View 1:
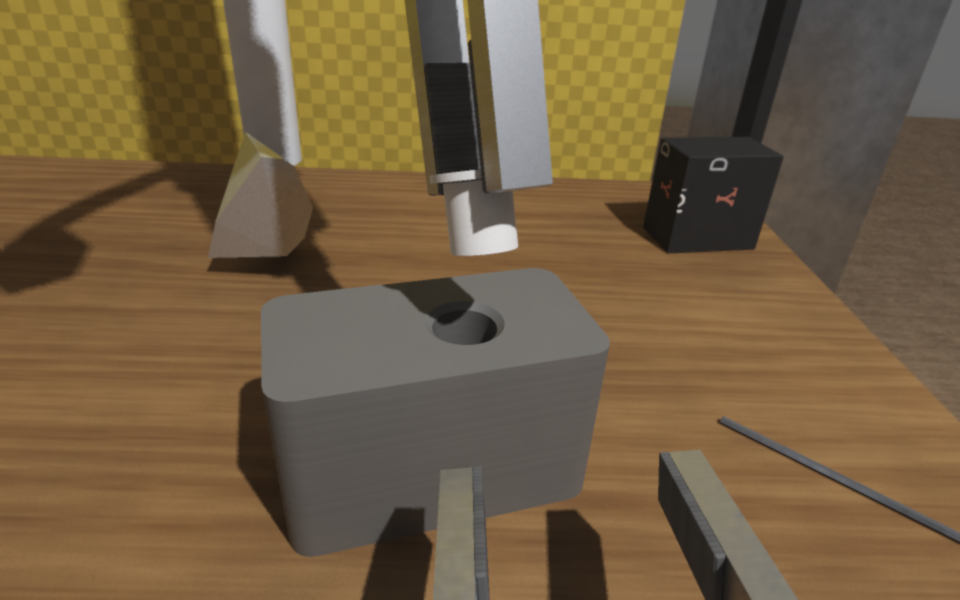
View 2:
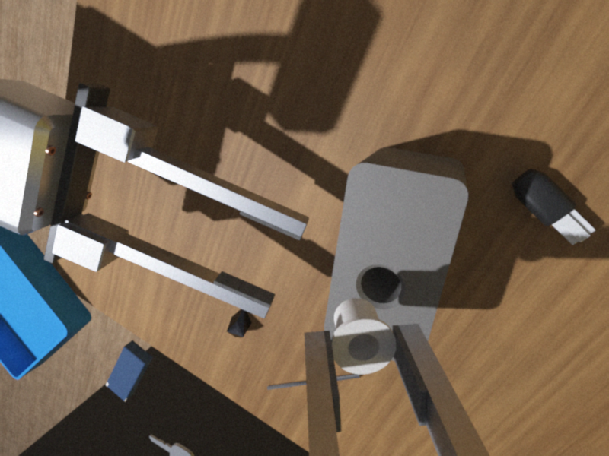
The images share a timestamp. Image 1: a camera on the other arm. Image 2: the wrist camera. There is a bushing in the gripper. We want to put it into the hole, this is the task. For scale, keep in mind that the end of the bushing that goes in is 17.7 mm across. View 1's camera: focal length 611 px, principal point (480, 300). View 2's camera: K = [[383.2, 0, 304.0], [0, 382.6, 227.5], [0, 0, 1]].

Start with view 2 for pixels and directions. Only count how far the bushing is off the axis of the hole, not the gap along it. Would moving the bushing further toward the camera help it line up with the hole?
Yes
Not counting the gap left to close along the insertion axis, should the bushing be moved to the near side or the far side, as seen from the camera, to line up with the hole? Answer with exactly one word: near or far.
near
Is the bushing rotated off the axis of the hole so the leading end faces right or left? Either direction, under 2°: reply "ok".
Left
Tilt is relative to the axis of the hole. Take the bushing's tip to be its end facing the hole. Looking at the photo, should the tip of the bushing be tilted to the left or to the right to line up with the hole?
To the right.
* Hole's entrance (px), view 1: (465, 321)
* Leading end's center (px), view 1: (484, 250)
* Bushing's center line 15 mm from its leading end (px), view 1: (478, 192)
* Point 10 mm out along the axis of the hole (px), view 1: (466, 292)
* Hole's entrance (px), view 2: (380, 287)
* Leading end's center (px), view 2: (355, 316)
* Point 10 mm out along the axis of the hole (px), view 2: (376, 297)
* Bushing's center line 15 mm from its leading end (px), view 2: (361, 338)
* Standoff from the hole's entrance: 25.6 mm
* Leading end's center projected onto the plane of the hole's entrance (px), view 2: (367, 289)
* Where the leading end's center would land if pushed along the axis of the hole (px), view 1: (480, 330)
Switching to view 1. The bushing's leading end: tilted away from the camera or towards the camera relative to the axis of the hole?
Towards
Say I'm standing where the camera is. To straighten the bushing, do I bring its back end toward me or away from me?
Toward
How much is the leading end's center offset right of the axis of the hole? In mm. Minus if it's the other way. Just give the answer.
4.4
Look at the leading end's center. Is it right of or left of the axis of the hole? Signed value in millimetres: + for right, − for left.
4.4
